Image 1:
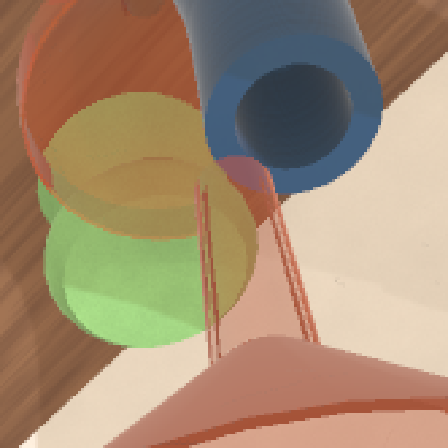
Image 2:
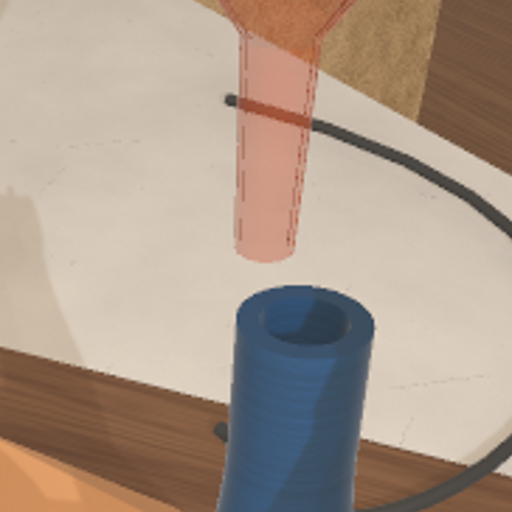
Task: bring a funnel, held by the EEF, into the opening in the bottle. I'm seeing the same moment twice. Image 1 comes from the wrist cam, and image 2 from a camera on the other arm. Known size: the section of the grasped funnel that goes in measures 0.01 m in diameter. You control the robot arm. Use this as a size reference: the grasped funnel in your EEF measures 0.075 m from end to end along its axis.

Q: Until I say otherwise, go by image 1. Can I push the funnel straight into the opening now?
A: Not yet. Move the funnel 8 mm to the right and 1 mm toward the viewer. Then slide it straight in.
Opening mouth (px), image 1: (293, 118)
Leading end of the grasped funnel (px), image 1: (233, 190)
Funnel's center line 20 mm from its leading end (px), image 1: (256, 311)
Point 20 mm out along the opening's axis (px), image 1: (322, 227)
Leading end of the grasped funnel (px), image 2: (264, 247)
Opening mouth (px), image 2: (305, 320)
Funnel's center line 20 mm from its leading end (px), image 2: (275, 108)
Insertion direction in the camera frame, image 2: [0.00, 0.81, 0.58]
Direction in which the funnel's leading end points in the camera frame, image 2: [0.00, 0.81, 0.58]
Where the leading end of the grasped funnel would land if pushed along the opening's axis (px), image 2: (259, 300)
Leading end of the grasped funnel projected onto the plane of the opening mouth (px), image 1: (225, 147)
